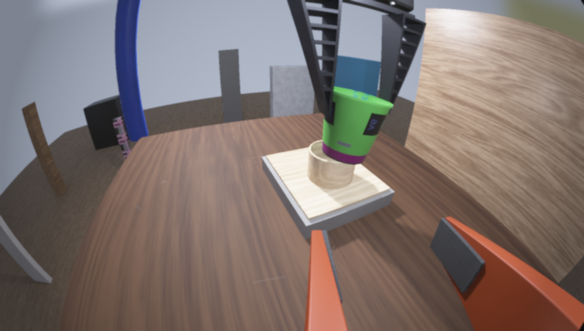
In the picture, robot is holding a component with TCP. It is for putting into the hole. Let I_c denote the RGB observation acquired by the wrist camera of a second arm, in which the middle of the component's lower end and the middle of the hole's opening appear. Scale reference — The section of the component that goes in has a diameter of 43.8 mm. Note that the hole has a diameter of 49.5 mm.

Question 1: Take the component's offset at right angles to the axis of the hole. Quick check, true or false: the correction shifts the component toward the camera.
False
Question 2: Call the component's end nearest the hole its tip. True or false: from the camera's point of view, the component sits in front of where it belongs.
True
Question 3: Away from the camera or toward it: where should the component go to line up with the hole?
Away from it
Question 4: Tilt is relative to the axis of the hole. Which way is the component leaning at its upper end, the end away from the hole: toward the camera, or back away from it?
Back away from it
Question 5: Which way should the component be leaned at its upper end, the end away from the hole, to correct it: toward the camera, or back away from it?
Toward the camera
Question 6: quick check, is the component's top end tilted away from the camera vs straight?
yes
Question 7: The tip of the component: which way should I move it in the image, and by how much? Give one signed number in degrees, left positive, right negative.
-7°
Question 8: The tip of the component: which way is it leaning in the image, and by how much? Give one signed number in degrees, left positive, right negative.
7°
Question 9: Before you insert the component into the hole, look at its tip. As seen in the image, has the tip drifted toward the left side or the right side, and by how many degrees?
The left side, 7 degrees
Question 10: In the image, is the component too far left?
No
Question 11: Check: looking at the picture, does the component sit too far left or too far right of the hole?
Too far right
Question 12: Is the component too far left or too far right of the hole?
right
